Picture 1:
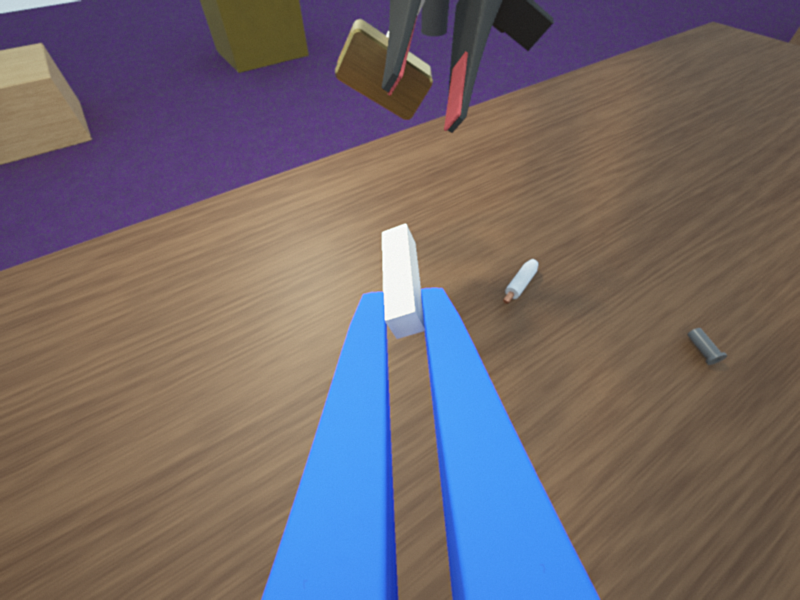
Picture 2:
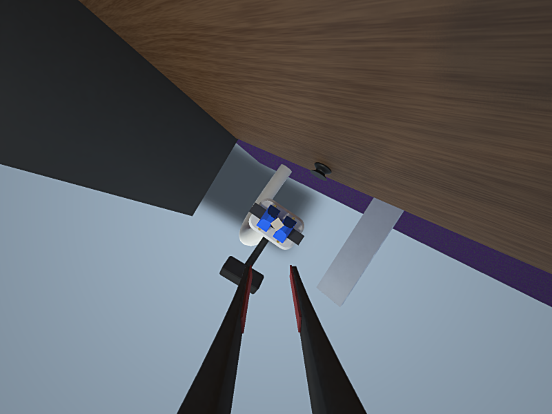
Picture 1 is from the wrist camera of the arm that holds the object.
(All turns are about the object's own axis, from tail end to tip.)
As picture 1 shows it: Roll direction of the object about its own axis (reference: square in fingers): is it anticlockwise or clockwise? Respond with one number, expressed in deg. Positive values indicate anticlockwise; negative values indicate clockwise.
+18.8
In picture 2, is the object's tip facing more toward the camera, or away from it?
Toward
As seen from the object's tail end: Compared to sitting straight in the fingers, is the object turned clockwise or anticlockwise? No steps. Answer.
Anticlockwise
